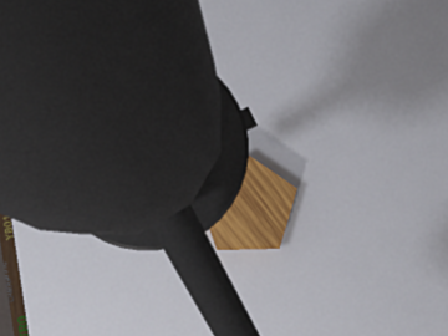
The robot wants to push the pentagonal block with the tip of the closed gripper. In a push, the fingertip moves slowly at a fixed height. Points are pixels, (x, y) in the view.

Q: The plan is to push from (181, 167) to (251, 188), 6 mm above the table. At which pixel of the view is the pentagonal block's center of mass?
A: (246, 206)

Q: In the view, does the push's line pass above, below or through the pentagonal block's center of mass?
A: Above it

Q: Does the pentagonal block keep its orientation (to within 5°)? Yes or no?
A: No
